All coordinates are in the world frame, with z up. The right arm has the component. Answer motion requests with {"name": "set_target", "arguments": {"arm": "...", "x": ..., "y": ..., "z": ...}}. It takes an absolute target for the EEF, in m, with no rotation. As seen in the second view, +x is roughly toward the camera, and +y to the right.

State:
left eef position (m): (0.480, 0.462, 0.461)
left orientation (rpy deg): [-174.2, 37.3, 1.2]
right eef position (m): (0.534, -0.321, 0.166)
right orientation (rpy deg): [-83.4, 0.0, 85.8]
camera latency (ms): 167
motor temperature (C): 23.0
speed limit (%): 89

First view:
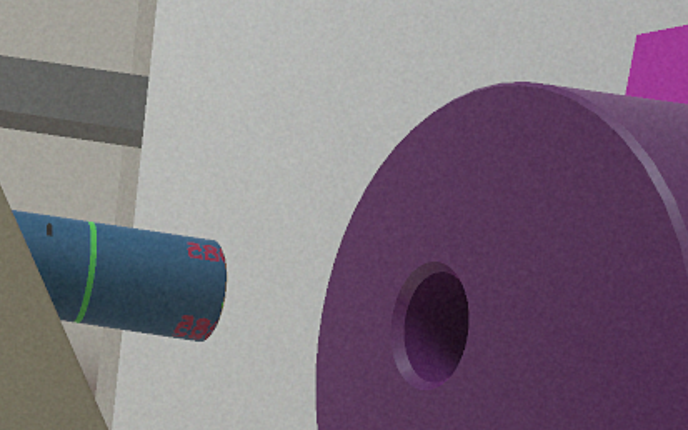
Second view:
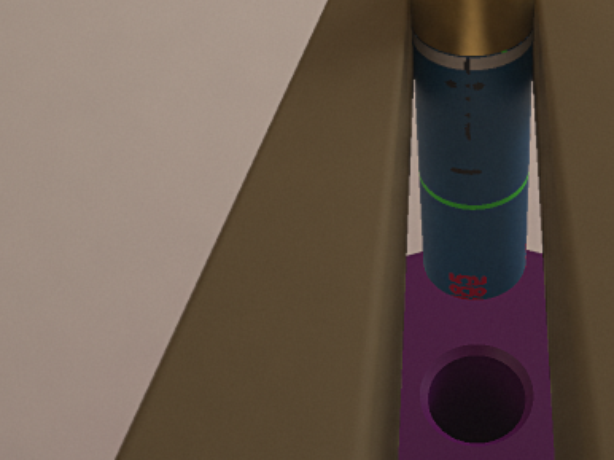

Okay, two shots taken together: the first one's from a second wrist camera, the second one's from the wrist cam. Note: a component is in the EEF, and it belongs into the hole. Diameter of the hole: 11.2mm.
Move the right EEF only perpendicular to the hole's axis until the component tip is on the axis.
{"name": "set_target", "arguments": {"arm": "right", "x": 0.534, "y": -0.321, "z": 0.166}}
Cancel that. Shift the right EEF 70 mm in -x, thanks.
{"name": "set_target", "arguments": {"arm": "right", "x": 0.464, "y": -0.321, "z": 0.166}}
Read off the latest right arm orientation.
[-83.4, 0.0, 85.8]
